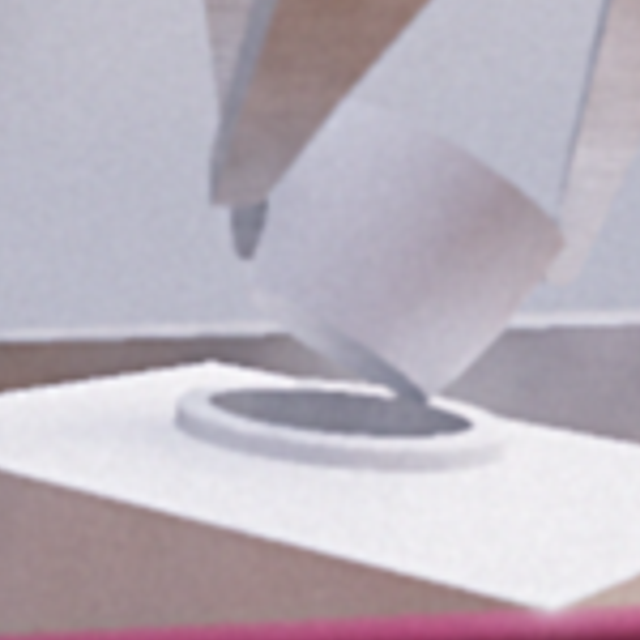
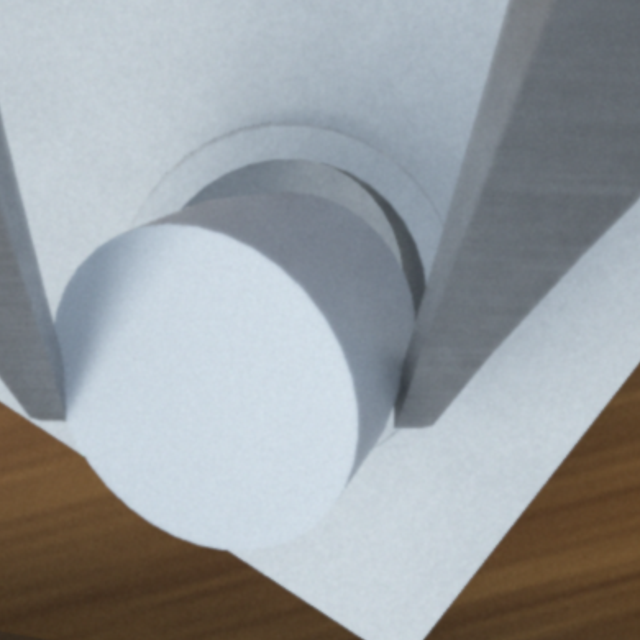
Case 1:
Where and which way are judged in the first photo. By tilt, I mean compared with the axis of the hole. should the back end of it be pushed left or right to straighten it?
left
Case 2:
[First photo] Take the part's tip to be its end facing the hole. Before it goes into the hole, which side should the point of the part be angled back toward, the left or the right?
It should be angled back toward the right.
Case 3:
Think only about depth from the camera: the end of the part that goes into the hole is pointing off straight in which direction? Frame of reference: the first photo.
Toward the camera
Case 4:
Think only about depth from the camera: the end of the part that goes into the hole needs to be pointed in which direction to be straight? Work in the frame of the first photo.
Away from the camera
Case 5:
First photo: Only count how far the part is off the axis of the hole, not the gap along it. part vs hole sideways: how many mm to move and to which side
1 mm, right
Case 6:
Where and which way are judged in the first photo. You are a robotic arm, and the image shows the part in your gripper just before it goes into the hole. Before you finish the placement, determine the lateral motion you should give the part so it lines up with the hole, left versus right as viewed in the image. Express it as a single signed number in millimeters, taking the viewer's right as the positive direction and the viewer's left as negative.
+1 mm
